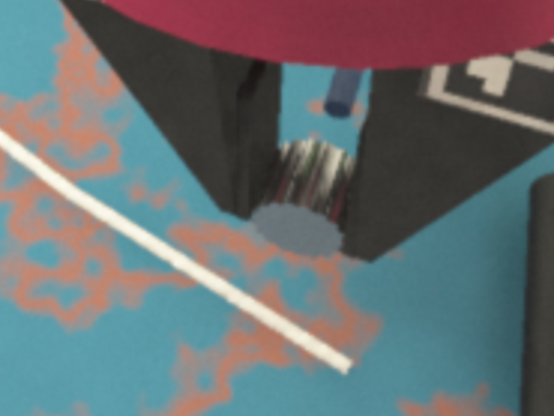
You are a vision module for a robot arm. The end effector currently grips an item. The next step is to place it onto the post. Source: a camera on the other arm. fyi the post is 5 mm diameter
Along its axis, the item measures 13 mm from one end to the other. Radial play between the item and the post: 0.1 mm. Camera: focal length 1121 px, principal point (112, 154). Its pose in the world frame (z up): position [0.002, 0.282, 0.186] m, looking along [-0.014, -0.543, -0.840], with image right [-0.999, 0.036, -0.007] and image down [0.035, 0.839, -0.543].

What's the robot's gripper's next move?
It's lined up and straight, so slide it straight on.

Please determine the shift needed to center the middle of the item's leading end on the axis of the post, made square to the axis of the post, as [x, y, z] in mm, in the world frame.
[0.0, 0.0, 0.1]

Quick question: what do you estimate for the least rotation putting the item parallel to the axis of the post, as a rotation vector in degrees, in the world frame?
[0, 0, 2]

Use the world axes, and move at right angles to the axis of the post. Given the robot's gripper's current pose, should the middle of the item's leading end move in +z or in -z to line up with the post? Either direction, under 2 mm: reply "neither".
neither

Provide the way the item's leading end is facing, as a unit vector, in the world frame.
[-0.40, -0.92, 0.00]
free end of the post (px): (337, 110)
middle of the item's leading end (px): (319, 167)
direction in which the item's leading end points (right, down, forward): [0.37, -0.78, 0.50]
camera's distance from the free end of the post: 20.1 cm
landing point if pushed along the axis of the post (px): (337, 110)
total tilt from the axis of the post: 2 degrees
